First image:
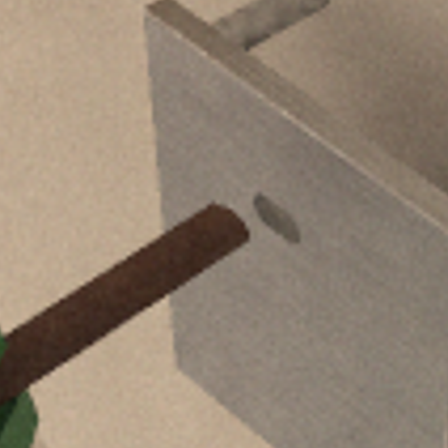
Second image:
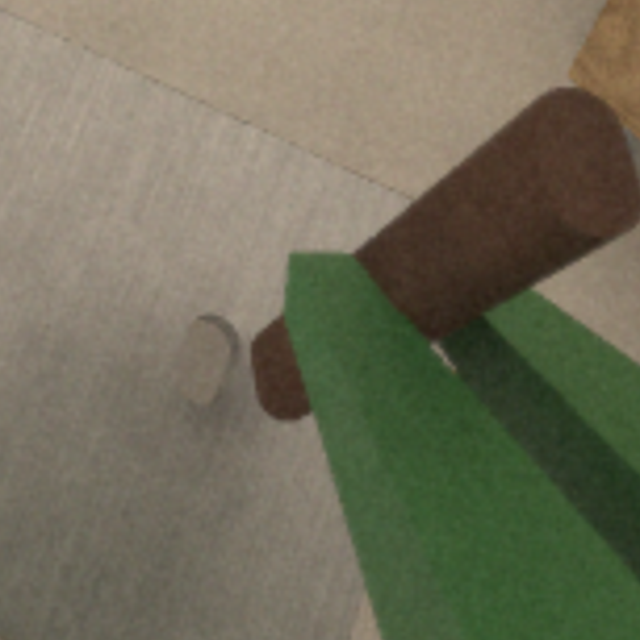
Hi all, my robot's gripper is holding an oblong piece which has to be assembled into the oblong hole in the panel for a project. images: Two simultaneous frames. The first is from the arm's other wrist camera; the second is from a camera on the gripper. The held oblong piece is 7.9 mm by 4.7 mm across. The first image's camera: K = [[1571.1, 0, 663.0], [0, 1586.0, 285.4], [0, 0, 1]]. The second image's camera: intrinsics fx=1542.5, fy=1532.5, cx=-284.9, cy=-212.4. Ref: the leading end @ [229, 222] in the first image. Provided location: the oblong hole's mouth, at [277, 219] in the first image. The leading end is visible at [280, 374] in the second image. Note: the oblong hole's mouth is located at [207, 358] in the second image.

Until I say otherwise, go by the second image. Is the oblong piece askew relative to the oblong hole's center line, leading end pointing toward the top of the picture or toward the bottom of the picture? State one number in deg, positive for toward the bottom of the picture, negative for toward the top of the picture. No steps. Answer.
5
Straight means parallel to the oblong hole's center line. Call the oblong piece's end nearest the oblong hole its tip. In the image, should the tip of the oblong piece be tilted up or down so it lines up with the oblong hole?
up
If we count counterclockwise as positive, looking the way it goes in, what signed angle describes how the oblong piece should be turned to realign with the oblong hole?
-27°
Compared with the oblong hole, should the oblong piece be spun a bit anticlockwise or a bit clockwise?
clockwise
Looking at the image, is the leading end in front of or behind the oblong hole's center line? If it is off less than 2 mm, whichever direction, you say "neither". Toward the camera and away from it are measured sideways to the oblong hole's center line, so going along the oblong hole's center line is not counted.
Behind
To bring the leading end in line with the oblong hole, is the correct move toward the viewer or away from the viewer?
Toward
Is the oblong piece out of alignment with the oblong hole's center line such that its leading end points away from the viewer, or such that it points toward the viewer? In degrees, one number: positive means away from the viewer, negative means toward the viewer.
1
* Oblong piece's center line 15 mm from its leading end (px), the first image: [124, 291]
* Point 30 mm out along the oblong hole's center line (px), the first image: [76, 351]
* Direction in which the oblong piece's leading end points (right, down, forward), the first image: [0.65, -0.54, 0.54]
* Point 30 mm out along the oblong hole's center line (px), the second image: [308, 317]
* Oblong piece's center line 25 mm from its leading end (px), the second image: [362, 317]
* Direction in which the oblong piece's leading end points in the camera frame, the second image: [0.07, 0.50, 0.86]
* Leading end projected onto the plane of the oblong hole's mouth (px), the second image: [256, 382]
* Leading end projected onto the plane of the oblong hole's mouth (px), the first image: [276, 192]
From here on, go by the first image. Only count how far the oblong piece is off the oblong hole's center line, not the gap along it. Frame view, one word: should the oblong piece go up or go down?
down
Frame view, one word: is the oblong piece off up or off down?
up
